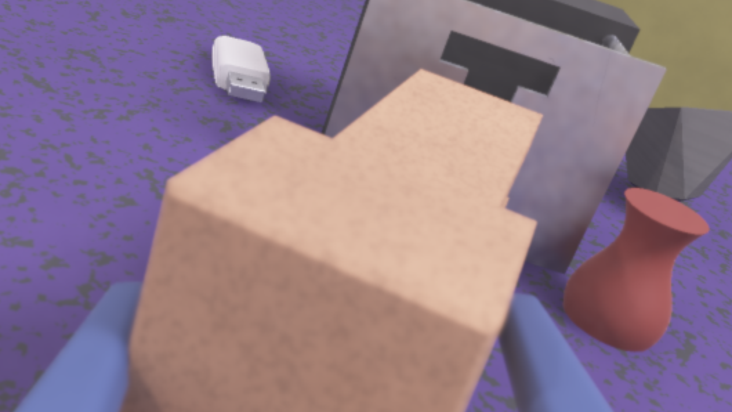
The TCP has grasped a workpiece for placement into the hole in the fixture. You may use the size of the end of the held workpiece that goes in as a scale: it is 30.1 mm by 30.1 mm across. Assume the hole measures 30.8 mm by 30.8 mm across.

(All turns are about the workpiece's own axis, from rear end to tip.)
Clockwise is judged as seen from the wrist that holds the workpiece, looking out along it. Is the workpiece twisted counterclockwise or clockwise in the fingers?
Clockwise
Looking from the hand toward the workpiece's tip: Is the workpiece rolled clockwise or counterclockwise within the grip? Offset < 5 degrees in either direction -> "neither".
Clockwise
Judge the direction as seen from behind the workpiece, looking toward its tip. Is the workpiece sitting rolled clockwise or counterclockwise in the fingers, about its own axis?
Clockwise
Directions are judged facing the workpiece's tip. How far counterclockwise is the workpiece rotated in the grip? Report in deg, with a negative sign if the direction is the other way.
15
